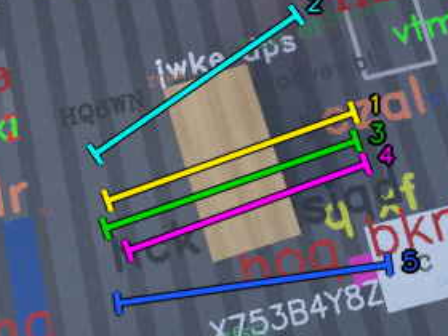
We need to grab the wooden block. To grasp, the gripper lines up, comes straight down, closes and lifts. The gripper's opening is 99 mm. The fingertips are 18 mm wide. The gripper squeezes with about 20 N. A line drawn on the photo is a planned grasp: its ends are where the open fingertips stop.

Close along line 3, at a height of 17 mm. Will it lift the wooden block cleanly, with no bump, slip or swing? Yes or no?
Yes
